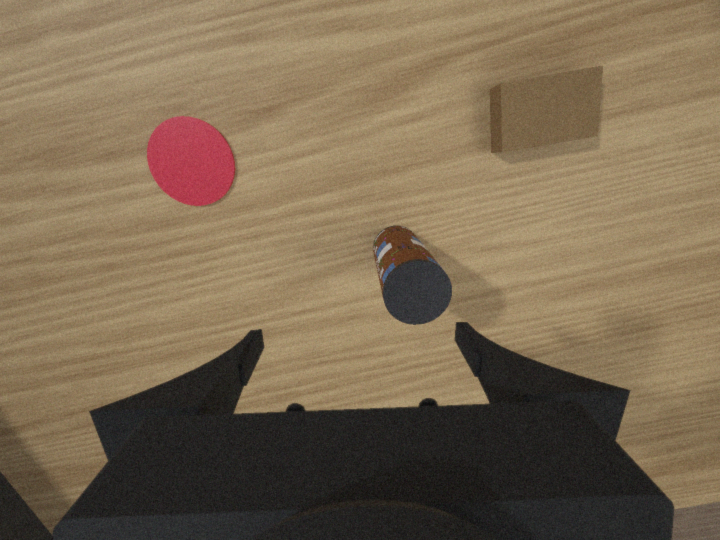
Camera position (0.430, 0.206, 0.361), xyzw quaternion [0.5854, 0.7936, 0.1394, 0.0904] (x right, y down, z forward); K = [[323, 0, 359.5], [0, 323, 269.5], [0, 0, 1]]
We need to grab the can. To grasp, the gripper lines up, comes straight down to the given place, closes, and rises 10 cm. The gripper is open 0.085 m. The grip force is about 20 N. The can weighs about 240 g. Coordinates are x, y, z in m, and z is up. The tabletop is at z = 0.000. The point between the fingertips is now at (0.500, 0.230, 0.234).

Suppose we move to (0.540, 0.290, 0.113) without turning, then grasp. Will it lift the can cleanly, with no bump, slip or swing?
No
